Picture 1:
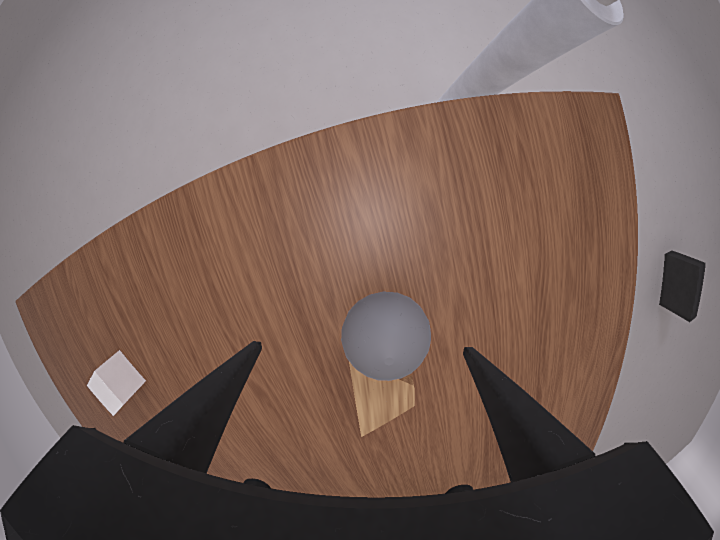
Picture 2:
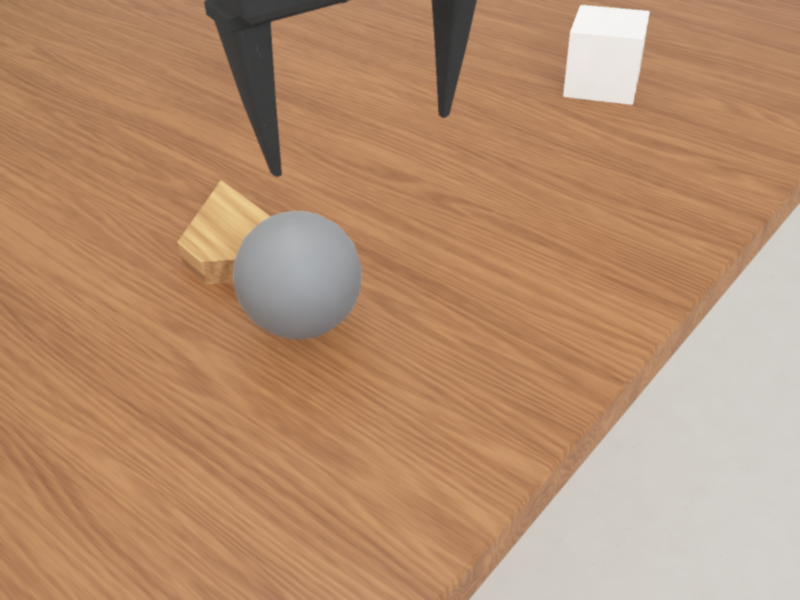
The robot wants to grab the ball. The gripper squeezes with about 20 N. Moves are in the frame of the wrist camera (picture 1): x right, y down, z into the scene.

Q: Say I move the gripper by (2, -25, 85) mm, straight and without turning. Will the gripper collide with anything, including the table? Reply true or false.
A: false

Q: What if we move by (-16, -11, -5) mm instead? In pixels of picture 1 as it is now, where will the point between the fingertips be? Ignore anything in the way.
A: (321, 327)

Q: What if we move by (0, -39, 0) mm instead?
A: (362, 254)
